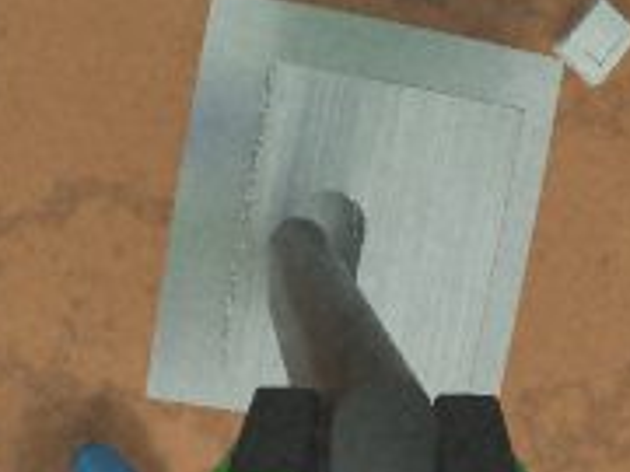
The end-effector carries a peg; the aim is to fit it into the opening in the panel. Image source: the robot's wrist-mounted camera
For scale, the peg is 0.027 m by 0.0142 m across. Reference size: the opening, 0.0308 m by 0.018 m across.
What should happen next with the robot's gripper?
Tilt the peg's back end 6 degrees up in the image, pivoting on its tip. Turn it 10 degrees clockwise, as seen from its back end. Shift the peg 7.4 mm right and 4.0 mm up in the image. Then slide it straight in.
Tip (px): (297, 273)
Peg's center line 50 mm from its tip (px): (324, 336)
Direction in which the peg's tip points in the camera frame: [-0.17, -0.24, 0.96]
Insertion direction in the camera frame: [-0.16, -0.15, 0.98]
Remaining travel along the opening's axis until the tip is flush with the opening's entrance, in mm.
Can't tell exactly from nearly end-on: probably 0 to 25 mm. A look from the side would settle it.
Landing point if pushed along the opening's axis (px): (294, 269)
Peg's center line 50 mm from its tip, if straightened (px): (320, 311)
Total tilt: 6 degrees
